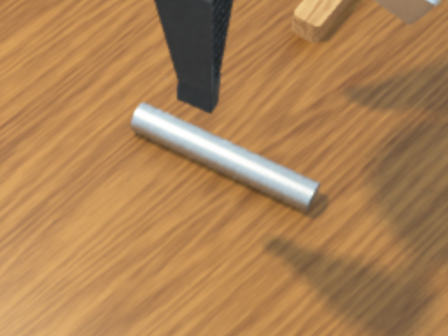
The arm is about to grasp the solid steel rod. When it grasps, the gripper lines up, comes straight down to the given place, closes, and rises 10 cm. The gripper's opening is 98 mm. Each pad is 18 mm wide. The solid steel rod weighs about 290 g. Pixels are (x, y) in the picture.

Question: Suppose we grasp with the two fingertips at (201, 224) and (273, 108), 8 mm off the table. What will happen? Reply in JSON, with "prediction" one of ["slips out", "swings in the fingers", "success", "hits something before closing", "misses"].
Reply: {"prediction": "success"}
